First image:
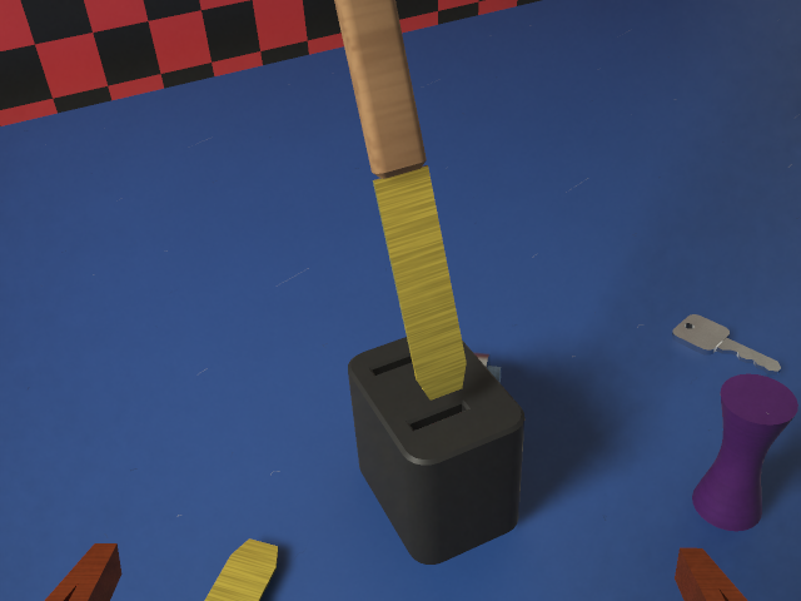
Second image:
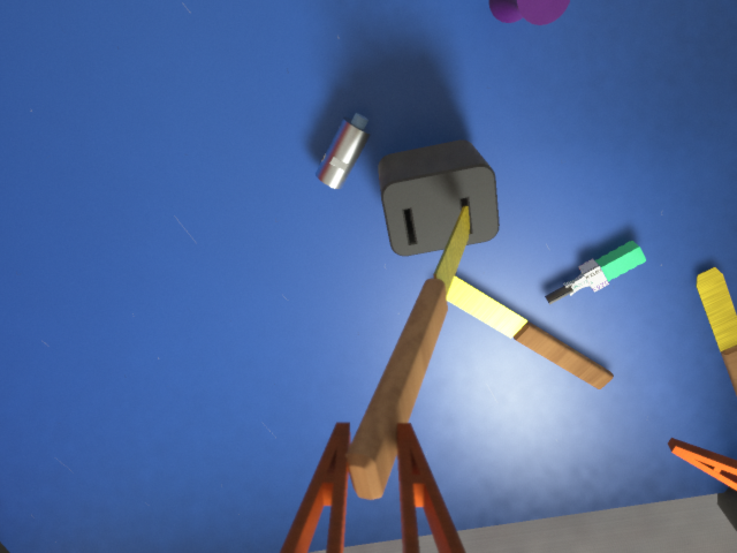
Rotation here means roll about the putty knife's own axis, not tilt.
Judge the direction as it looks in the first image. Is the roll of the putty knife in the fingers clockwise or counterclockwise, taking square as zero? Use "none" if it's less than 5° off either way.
Counterclockwise

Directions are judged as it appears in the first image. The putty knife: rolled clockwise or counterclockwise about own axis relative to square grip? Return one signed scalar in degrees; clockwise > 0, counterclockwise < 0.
-11

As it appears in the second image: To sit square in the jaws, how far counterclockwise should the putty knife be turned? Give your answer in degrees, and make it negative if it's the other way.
-11

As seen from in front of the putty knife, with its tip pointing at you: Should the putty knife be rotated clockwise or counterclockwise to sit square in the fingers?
Counterclockwise
